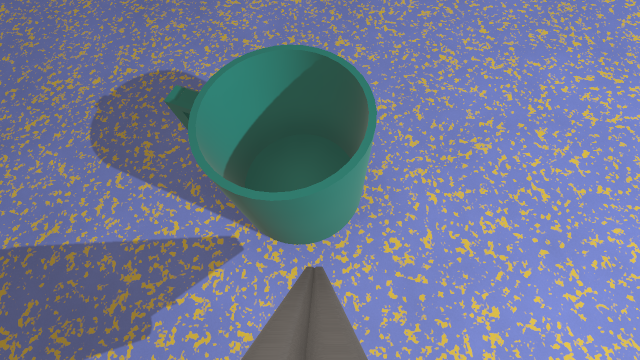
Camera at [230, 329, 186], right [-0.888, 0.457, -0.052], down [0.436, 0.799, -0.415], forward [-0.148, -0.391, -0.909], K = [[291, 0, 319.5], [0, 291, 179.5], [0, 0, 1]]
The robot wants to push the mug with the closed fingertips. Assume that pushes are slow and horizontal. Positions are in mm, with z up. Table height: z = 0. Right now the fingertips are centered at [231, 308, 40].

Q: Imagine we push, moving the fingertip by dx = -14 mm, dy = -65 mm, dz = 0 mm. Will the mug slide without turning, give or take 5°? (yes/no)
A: yes

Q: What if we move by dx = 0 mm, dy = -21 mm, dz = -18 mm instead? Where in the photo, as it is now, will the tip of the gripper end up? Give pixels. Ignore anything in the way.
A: [300, 241]

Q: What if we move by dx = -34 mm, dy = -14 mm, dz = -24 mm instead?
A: [356, 227]

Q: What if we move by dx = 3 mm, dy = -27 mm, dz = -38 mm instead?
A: [296, 242]

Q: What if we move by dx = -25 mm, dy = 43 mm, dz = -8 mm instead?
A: [404, 333]

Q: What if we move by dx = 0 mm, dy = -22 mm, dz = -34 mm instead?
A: [302, 246]

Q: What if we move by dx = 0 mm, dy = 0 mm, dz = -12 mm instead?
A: [316, 274]
